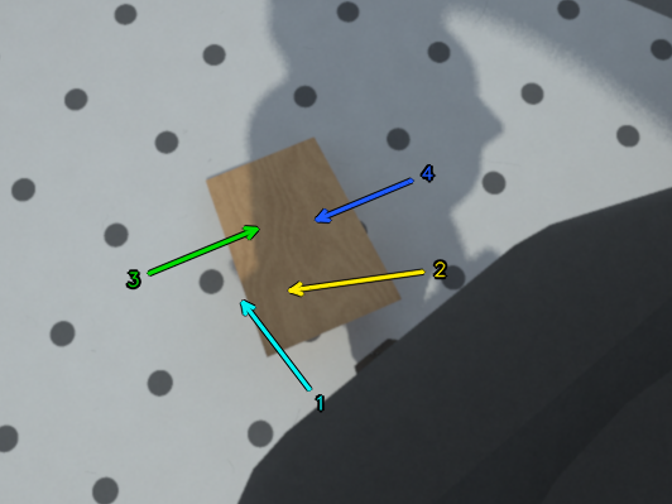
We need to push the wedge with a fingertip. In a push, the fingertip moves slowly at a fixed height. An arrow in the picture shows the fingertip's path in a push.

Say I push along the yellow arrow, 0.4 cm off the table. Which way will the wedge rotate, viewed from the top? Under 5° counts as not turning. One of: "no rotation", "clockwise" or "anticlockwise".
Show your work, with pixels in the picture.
The push goes from (422, 271) to (290, 290).
In the picture, it goes mostly left.
The center of mass is at (304, 260).
The push's line passes below the center of mass.
Pushing left, below the center of mass, turns it clockwise.
Answer: clockwise
